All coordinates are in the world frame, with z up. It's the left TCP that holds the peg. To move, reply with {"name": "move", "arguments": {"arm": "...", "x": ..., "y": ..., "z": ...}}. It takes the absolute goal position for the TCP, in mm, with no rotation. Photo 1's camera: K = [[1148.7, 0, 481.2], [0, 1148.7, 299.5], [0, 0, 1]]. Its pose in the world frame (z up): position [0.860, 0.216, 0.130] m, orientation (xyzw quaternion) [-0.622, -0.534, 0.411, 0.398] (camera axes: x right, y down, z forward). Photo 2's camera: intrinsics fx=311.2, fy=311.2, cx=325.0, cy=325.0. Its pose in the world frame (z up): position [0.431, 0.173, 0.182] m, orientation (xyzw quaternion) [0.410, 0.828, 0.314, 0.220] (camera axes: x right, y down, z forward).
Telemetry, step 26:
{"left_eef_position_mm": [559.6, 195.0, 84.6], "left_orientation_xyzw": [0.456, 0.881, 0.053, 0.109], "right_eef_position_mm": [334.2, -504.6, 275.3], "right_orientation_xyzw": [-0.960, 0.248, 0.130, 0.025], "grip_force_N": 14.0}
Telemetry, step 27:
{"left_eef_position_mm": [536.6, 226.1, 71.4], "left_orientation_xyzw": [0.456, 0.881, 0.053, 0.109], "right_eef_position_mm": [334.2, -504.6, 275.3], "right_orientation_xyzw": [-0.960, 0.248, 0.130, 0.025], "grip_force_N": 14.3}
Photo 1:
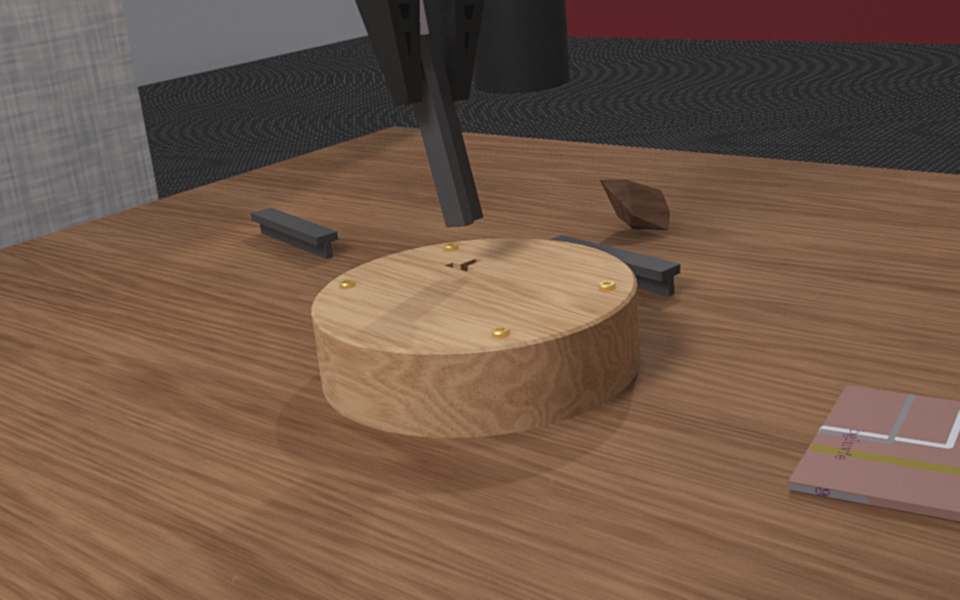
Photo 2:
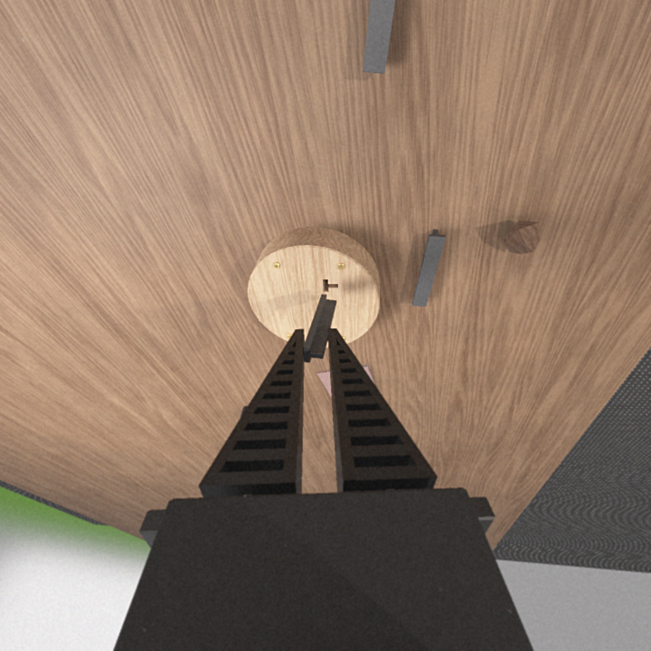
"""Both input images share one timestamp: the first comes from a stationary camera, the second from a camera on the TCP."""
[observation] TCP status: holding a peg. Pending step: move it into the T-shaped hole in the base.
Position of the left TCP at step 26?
[559.6, 195.0, 84.6]
